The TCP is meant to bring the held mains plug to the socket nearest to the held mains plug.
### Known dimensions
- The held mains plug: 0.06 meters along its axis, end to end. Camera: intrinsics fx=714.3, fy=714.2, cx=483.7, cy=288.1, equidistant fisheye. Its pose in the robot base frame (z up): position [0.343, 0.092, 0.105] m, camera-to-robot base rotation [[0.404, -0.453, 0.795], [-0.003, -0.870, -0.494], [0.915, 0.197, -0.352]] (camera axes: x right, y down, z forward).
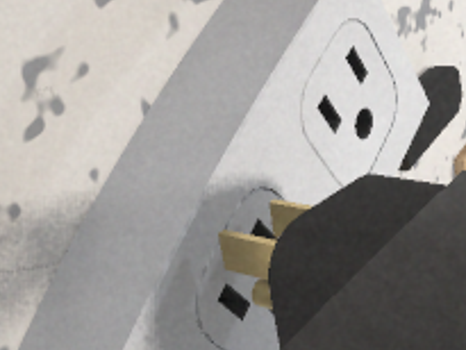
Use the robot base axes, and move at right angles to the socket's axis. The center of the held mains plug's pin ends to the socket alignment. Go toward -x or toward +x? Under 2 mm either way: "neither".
+x
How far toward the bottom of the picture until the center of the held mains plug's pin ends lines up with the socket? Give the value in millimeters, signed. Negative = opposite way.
3
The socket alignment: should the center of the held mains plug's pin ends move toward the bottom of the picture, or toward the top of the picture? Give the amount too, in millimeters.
down, 3 mm
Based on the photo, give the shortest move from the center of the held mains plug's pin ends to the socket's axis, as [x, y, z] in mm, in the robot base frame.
[5.8, -8.1, 0.0]
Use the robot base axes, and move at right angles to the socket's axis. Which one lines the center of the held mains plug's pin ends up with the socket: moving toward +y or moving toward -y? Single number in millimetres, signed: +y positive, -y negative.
-8
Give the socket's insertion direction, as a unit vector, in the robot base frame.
[0.00, 0.00, -1.00]
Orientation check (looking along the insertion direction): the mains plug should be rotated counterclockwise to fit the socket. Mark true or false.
True
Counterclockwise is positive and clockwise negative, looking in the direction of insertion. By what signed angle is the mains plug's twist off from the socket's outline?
-36°
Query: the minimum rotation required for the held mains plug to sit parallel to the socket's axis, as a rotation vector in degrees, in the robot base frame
[0, 0, 0]
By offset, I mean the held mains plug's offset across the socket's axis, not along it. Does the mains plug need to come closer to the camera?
No.
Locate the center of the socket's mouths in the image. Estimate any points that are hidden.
(264, 283)
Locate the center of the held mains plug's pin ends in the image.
(253, 260)
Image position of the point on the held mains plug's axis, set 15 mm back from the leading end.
(325, 277)
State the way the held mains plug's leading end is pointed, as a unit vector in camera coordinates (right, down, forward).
[-0.91, -0.20, 0.35]
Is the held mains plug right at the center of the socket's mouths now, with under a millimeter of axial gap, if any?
no
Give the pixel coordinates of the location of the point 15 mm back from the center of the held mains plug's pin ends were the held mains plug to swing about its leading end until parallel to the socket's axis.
(325, 277)
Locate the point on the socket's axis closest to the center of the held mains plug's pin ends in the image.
(281, 287)
